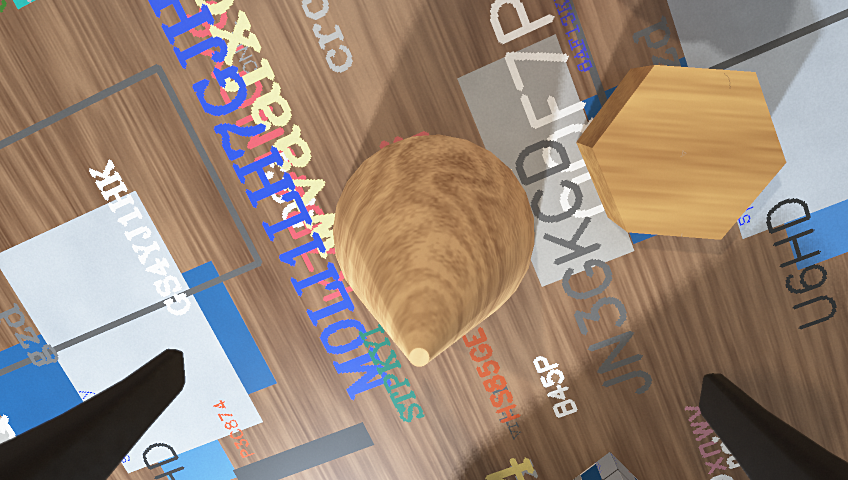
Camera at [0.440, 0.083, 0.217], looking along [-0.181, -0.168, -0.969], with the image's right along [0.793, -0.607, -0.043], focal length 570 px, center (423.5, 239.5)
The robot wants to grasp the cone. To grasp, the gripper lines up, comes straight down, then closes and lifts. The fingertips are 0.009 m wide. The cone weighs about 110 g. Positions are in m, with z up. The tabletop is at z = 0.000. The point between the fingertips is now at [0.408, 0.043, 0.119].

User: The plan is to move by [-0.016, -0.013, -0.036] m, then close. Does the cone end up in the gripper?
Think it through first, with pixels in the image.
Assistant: Open fingertips: [236, 374] and [613, 391]
Their height above the table: 0.084 m
Way in: clear.
Between the pads: nothing. They close 0.004 m to the side of it.
Answer: No.

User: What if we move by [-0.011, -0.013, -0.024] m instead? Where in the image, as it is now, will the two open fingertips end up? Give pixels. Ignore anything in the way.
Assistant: [233, 385] and [644, 404]

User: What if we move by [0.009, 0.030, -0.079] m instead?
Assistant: [254, 165] and [565, 175]
